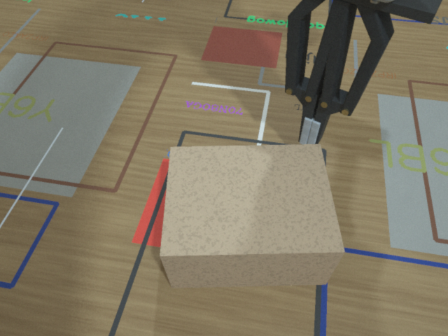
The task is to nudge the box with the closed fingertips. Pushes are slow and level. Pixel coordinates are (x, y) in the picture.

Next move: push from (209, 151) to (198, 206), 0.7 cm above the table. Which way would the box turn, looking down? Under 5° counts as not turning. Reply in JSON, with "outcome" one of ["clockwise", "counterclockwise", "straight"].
{"outcome": "counterclockwise"}

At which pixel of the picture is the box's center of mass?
(247, 214)

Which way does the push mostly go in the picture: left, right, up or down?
down
